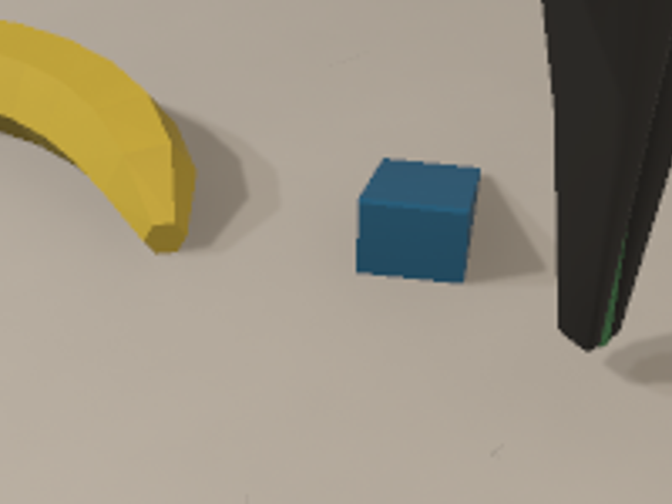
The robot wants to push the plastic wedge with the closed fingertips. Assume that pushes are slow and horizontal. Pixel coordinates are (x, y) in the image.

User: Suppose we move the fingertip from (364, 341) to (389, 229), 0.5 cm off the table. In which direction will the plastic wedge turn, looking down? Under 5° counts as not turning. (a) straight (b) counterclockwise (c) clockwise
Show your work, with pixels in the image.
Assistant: In the image, it goes mostly up.
The center of mass is at (419, 212). Projected to the push's height, it's at (419, 222).
The push's line passes left of the center of mass.
Pushing up, left of the center of mass, turns it clockwise.
Answer: c
